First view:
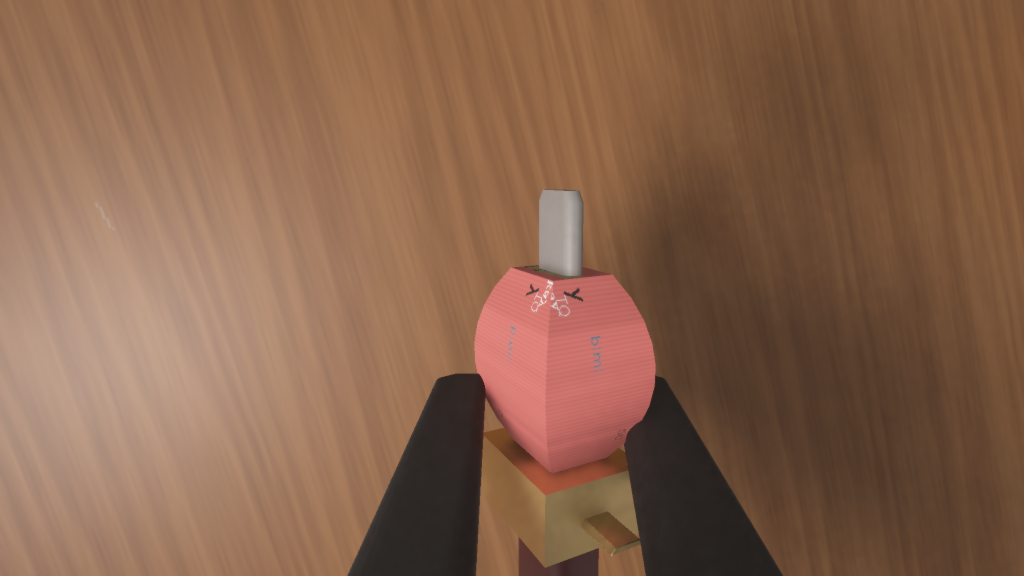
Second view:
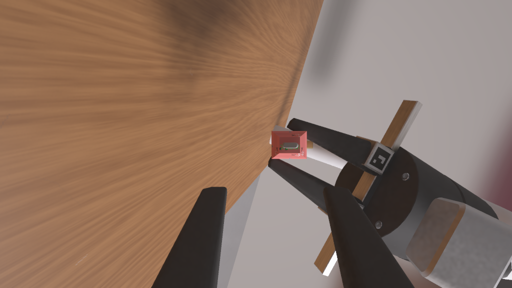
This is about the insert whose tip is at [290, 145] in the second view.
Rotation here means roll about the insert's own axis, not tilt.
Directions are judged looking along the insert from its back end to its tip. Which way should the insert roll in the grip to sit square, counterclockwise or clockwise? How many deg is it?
Counterclockwise, 28°
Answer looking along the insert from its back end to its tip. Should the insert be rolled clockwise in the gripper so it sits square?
No
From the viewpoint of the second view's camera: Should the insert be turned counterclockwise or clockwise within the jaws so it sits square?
Clockwise
